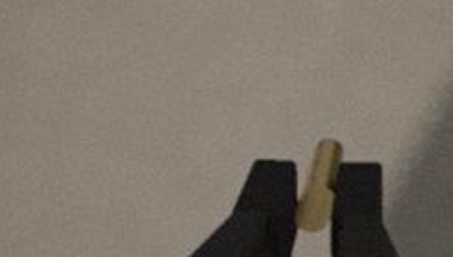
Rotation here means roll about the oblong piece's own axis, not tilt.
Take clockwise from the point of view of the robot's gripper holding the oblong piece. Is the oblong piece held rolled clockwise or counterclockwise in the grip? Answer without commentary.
clockwise

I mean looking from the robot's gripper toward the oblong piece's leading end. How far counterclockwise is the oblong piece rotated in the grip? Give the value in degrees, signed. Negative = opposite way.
-23

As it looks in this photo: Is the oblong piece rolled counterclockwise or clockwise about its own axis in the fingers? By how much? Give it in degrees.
clockwise, 23 degrees
